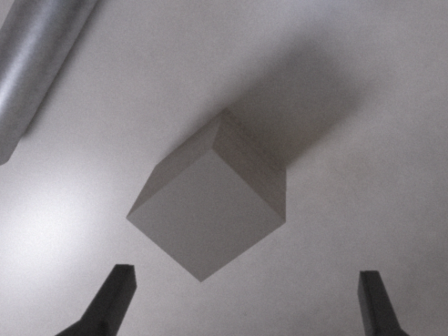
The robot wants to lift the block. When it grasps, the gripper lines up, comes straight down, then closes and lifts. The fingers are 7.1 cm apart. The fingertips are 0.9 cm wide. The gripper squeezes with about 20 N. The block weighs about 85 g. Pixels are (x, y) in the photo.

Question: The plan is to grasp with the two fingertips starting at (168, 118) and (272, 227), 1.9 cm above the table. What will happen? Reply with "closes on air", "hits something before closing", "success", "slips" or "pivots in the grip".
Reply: success
